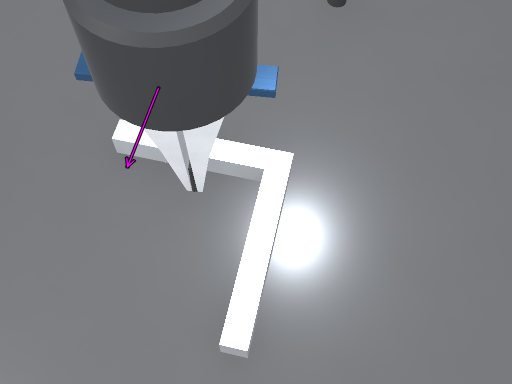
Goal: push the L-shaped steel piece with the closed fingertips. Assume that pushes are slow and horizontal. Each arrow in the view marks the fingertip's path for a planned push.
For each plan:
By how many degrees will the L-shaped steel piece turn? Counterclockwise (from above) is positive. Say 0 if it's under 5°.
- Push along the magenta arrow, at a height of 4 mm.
19
